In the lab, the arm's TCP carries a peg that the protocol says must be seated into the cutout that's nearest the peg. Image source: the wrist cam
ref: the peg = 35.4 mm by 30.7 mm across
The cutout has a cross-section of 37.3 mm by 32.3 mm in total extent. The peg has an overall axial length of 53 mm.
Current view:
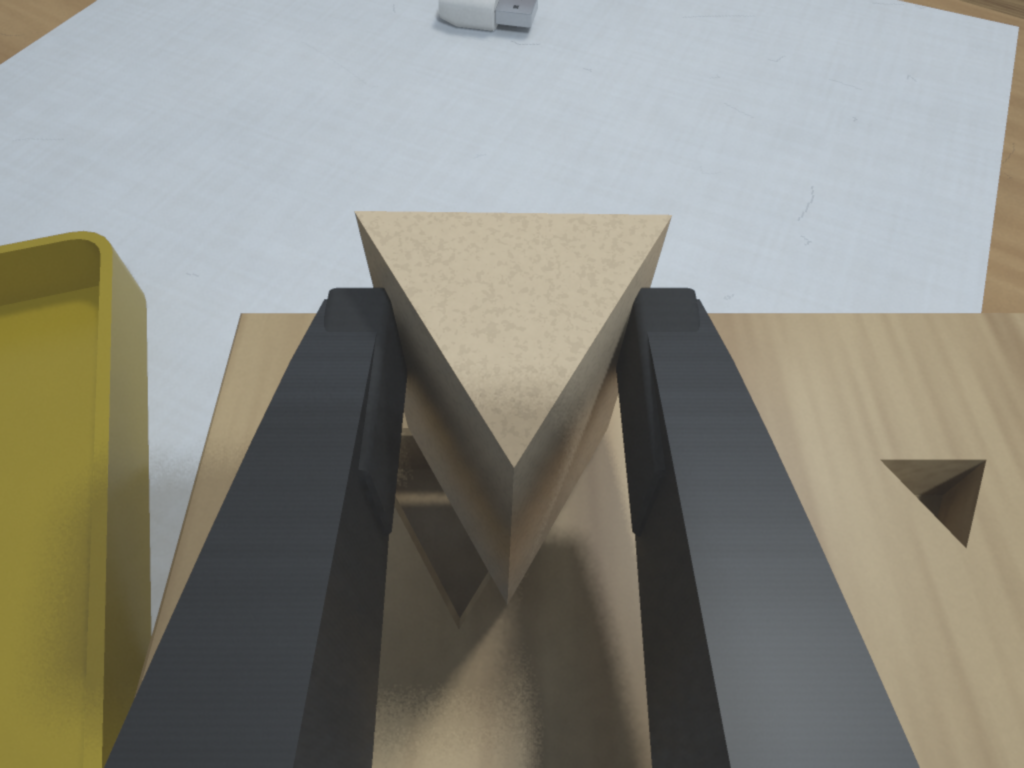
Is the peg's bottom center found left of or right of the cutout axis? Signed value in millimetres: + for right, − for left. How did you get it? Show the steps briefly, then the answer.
Bottom at [507, 481], cutout at [464, 487]
Gap along the axis ≈ 1.3 mm
Pushed straight in, it lands at [507, 484]
Its miss has a component of 43.3 px right
Scale that way ≈ 5.86 px/mm
Offset = 43.3 / 5.86 = 7.4 mm
Final answer: 7.4
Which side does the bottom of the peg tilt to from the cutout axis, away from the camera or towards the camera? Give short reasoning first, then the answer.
If it were straight, the peg would be seen about 26° from end-on
It's seen about 22° from end-on
Its back end leans 26 - 22 = 4° towards the camera, so its bottom points away from the camera
Final answer: Away
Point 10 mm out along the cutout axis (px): [461, 461]
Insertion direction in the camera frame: [0.00, 0.55, 0.83]
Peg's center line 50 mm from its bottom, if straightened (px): [505, 283]
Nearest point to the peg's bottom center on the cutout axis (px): [464, 484]
